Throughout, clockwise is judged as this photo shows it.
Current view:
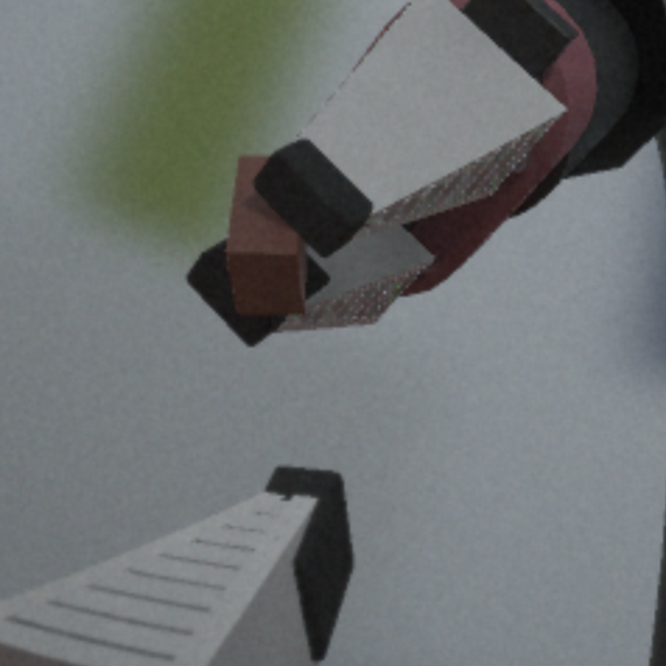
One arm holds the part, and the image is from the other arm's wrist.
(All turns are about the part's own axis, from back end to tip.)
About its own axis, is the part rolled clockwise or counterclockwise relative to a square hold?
Counterclockwise
